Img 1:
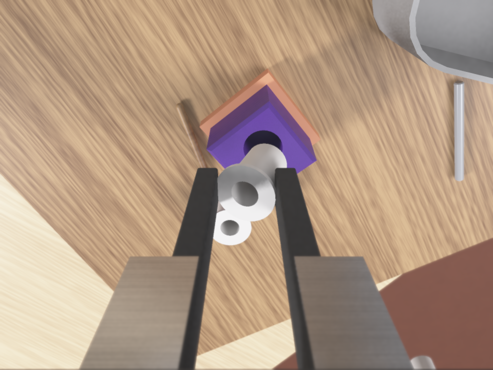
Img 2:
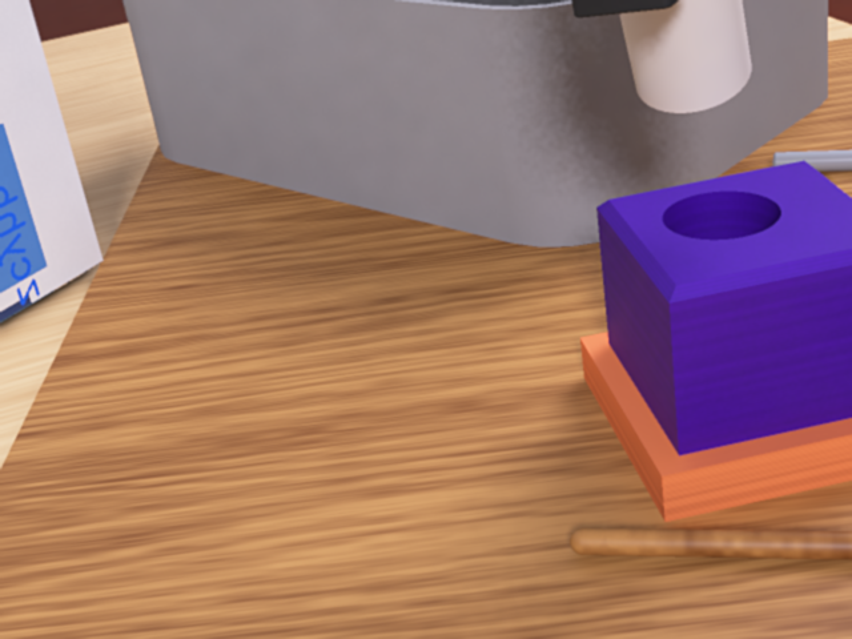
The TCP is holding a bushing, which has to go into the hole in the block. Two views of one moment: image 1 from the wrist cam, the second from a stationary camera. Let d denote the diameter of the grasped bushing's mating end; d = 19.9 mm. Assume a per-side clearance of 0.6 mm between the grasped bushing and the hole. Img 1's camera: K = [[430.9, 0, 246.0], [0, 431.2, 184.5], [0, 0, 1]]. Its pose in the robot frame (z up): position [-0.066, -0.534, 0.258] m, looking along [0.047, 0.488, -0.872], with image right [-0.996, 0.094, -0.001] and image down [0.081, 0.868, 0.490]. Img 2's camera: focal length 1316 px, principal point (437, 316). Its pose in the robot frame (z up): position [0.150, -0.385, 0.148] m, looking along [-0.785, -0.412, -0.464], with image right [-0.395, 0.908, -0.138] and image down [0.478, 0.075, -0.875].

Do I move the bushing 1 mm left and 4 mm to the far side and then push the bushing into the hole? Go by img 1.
No. Swing the bushing's rear end 19.7° right, pivoting on its leading end. Then make that move, and guide it straight in.
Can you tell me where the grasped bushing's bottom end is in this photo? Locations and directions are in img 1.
(266, 162)
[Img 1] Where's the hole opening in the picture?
(263, 148)
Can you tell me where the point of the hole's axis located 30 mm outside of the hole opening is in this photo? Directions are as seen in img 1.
(265, 174)
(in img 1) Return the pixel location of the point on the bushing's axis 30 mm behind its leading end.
(245, 193)
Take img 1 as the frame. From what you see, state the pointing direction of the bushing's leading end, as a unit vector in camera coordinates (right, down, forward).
[0.34, -0.47, 0.81]
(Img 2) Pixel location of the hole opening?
(721, 214)
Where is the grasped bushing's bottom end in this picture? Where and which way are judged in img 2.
(693, 75)
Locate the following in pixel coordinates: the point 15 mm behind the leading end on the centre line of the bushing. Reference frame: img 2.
(679, 4)
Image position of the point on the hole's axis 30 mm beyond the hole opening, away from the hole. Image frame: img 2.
(714, 54)
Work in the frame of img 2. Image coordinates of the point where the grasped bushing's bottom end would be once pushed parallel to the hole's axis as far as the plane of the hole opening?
(699, 210)
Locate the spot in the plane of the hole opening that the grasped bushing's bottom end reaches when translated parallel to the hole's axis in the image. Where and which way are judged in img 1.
(264, 141)
